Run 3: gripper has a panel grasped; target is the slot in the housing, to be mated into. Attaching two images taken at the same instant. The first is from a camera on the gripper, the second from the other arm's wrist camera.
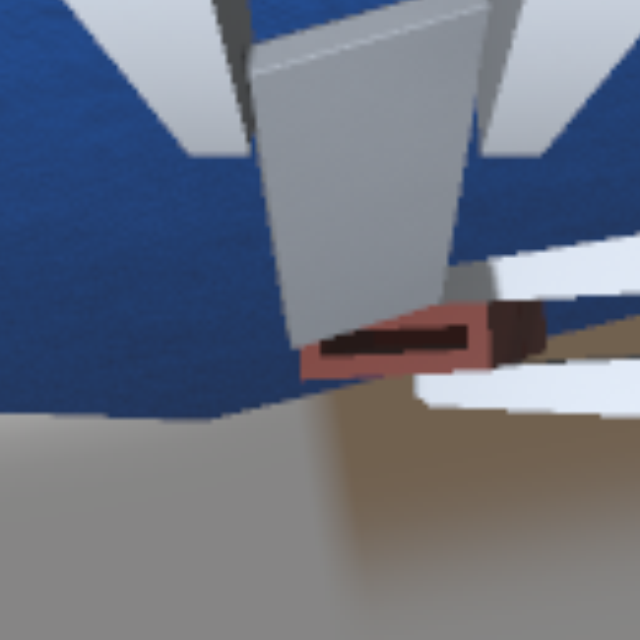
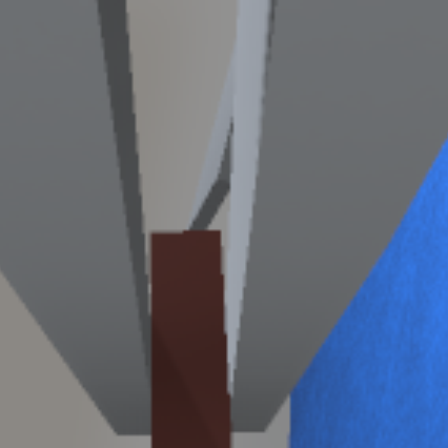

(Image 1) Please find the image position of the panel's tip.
[363, 317]
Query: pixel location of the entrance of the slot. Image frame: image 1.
[393, 341]
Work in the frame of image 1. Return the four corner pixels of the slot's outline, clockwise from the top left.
[319, 332], [466, 324], [468, 349], [320, 357]
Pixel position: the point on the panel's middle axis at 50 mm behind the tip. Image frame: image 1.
[365, 177]
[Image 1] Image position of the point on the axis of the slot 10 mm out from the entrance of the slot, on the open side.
[376, 343]
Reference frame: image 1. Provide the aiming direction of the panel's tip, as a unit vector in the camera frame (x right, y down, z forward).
[-0.02, 0.36, 0.93]
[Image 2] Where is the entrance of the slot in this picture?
[186, 294]
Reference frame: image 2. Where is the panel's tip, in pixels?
[208, 211]
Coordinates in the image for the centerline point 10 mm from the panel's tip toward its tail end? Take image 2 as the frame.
[223, 150]
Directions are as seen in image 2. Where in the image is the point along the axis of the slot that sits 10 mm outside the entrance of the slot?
[185, 235]
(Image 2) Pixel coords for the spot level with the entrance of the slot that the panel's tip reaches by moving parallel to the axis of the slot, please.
[211, 295]
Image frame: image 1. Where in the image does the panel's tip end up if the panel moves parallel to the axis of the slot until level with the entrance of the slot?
[388, 315]
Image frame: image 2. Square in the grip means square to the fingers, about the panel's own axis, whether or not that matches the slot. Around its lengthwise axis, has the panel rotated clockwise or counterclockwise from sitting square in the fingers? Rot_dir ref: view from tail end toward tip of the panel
counterclockwise
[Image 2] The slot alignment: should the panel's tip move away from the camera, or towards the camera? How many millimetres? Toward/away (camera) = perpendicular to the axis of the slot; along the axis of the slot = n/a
towards, 0.5 mm
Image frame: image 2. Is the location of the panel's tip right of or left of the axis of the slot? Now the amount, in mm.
right, 3.2 mm
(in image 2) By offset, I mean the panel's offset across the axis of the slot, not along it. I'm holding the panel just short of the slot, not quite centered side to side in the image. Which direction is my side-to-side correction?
Leftward.
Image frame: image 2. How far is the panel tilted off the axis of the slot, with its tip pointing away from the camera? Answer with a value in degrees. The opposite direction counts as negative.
12
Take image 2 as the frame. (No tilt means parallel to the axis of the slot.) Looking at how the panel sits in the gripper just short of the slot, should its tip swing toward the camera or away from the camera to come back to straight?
Its tip should swing 12° toward the camera.
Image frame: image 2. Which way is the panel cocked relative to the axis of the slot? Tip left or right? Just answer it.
left
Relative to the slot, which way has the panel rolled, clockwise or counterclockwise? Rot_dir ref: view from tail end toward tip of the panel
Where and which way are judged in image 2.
counterclockwise
